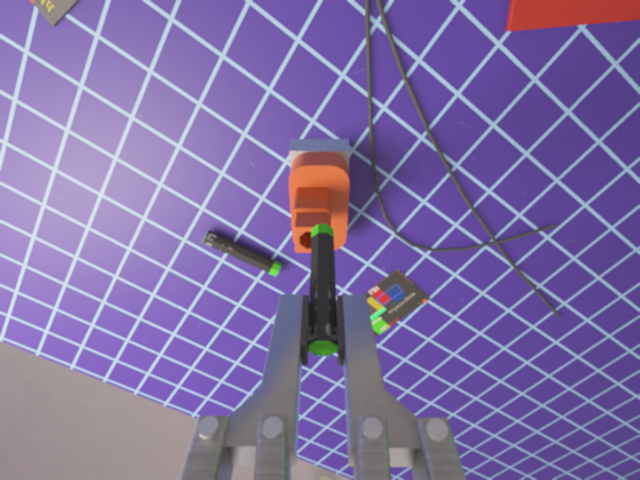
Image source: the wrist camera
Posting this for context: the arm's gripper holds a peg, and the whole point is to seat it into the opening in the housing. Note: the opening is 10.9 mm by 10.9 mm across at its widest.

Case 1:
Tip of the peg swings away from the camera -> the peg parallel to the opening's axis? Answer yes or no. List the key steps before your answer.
Tip at (322,231)
50 mm back along its center line: (322,334)
If it were straight, that would be at (322,326)
The difference has a component of 8.5 px away from the camera
At about 1.89 px/mm, that's 8.5 / 1.89 = 4.5 mm
Its tail end leans asin(4.5 / 50) = 5° that way, so its tip points towards the camera
Answer: yes
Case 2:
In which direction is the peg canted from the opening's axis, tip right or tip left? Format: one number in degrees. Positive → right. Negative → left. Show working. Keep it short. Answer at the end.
Tip at (322,231)
50 mm back along its center line: (322,334)
If it were straight, that would be at (322,326)
The difference has a component of 1.2 px right
At about 3.09 px/mm, that's 1.2 / 3.09 = 0.4 mm
Its tail end leans asin(0.4 / 50) = 0° that way
Answer: 0
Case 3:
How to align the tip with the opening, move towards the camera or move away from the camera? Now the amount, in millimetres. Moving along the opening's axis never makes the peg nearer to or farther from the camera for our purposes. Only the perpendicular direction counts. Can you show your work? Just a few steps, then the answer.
Tip at (322,231), opening at (310,240)
Gap along the axis ≈ 13.2 mm
Pushed straight in, it lands at (322,214)
Its miss has a component of 26.1 px towards the camera
Scale that way ≈ 1.67 px/mm
Offset = 26.1 / 1.67 = 15.6 mm
Answer: away, 15.6 mm
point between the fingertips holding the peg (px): (322,305)
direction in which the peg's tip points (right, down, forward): [0.00, -0.69, 0.72]
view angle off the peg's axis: 42°
